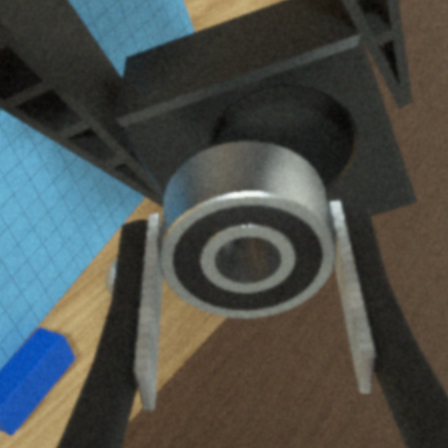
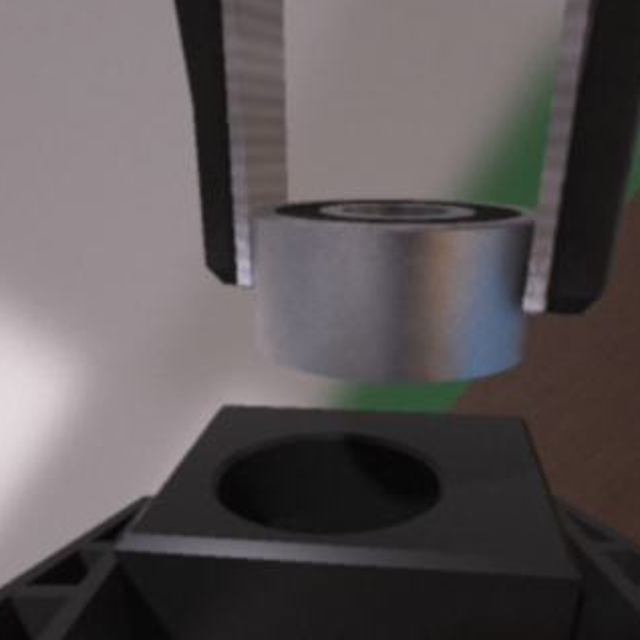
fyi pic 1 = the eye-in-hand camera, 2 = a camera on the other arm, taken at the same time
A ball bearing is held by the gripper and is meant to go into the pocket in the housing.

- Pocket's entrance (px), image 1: (283, 148)
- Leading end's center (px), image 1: (244, 205)
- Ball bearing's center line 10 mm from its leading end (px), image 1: (247, 244)
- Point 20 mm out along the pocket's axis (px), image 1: (293, 212)
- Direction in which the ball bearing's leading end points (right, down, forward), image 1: [-0.04, -0.53, 0.85]
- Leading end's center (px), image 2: (389, 341)
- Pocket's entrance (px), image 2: (329, 476)
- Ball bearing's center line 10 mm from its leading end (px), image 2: (394, 250)
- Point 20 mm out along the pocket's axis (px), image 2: (328, 331)
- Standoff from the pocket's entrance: 20 mm
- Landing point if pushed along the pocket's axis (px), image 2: (383, 497)
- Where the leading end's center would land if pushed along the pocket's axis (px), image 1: (240, 140)
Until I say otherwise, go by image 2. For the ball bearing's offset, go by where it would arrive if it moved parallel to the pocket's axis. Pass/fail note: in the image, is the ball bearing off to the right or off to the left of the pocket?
Off to the right
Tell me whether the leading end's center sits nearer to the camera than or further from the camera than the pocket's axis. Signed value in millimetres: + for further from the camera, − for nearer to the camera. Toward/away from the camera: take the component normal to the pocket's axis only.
-6
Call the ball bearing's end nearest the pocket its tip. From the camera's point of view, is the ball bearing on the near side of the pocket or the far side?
The near side.
